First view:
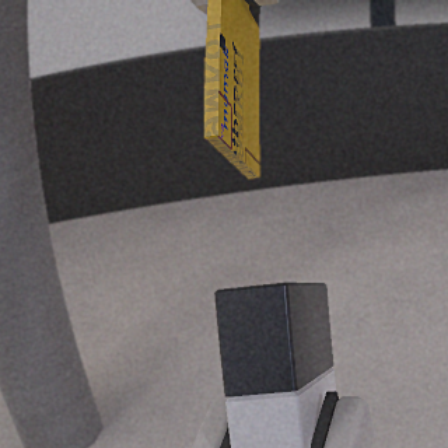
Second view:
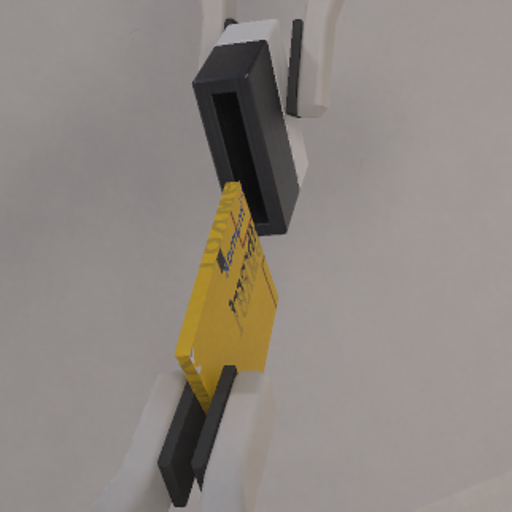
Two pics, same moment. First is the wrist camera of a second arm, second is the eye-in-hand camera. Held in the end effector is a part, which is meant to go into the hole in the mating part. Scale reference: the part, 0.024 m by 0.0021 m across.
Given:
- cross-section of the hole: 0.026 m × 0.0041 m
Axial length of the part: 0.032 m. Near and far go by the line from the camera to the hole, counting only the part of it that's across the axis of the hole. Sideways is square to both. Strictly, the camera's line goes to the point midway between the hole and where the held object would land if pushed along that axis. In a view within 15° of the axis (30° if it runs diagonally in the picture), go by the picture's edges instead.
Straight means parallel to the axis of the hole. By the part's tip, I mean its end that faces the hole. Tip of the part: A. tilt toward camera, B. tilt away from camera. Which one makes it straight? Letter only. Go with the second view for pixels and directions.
B
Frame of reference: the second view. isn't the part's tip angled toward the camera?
yes
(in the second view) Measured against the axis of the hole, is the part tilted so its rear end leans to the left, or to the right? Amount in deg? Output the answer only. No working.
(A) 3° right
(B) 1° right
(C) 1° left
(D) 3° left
A
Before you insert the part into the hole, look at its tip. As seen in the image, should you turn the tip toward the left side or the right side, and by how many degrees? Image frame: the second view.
The right side, 3 degrees
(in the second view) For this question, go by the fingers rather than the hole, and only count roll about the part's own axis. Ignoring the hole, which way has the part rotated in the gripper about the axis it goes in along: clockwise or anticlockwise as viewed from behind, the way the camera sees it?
anticlockwise
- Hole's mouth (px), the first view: [277, 285]
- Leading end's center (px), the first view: [234, 159]
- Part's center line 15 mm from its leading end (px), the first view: [234, 69]
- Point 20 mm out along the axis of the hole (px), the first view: [269, 150]
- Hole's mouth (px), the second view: [240, 161]
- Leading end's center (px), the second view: [253, 242]
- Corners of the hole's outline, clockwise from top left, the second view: [211, 95], [235, 92], [268, 223], [246, 225]
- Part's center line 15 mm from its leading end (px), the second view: [235, 316]
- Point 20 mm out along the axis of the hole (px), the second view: [211, 231]
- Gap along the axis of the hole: 19.8 mm
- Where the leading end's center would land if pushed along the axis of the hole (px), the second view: [278, 172]
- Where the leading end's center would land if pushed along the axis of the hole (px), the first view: [242, 289]
